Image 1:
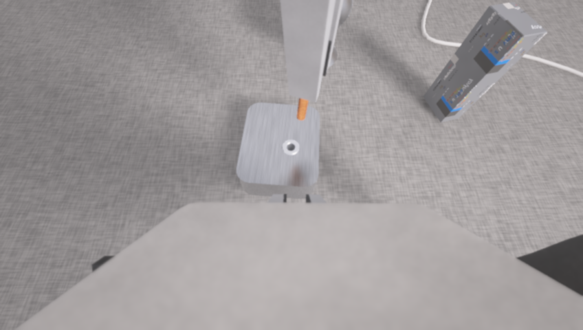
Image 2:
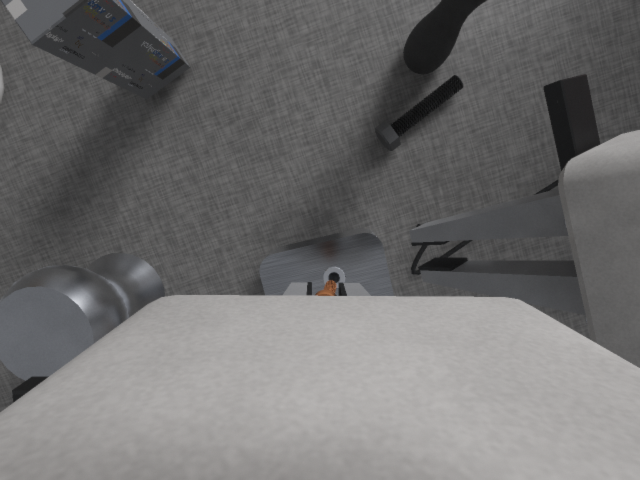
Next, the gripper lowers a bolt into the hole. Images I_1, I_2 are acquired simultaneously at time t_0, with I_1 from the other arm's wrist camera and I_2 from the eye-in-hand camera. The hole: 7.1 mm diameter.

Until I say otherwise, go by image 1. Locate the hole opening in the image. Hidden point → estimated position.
(290, 146)

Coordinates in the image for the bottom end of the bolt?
(300, 117)

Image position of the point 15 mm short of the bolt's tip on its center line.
(303, 100)

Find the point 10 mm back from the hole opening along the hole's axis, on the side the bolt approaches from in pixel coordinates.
(291, 139)

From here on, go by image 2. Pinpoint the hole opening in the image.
(334, 278)

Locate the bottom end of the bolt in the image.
(330, 285)

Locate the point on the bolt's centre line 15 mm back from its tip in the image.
(328, 293)

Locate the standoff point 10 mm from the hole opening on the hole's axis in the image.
(334, 282)

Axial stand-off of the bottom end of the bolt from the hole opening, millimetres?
37.5 mm

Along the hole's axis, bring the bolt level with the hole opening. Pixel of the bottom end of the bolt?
(330, 269)

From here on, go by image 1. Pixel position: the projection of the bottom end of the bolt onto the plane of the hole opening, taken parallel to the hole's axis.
(297, 146)

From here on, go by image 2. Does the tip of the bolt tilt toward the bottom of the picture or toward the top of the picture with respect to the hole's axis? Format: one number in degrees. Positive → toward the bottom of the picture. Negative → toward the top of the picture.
2

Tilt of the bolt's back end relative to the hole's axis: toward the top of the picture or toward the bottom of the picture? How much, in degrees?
up, 2°

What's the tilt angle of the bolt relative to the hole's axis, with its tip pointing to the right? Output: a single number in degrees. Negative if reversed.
4

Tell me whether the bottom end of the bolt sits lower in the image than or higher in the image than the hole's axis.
higher

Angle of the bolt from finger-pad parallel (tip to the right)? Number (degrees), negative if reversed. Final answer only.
7

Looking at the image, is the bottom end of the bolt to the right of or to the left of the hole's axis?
left

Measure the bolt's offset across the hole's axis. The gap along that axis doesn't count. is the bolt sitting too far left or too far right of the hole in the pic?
too far left
